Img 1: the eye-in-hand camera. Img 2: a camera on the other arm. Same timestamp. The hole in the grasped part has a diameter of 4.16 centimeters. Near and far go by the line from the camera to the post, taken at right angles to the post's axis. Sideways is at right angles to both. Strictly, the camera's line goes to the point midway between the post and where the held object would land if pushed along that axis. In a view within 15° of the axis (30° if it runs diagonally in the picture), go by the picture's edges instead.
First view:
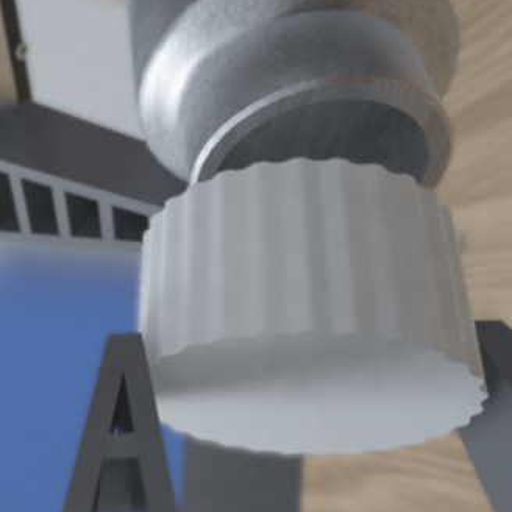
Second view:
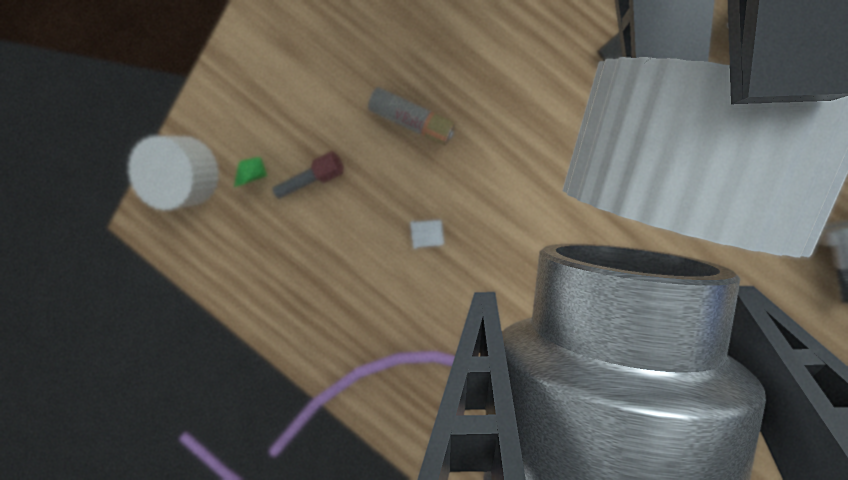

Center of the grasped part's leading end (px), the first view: [289, 249]
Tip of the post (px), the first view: [317, 179]
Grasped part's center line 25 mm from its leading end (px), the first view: [297, 397]
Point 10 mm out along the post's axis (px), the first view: [331, 225]
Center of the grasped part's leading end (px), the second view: [675, 216]
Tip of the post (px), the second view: [632, 258]
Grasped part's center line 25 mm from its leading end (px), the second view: [720, 89]
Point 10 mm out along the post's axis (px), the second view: [639, 212]
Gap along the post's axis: 10 mm
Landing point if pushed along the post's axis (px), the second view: [667, 265]
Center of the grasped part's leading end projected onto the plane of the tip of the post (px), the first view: [277, 203]
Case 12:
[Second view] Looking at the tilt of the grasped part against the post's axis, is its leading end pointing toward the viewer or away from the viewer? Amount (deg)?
Away, 3 degrees
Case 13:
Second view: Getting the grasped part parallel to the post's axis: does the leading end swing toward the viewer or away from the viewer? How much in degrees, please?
Toward, 3 degrees
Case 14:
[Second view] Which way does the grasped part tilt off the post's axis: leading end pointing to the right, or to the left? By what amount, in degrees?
Left, 10 degrees
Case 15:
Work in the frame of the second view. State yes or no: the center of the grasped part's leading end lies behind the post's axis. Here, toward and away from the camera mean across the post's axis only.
No
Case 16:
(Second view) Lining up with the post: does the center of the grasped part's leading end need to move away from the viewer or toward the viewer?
Away
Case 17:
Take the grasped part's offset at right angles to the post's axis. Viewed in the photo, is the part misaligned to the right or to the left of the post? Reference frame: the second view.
Right
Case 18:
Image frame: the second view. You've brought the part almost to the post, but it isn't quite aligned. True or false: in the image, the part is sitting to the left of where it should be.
False
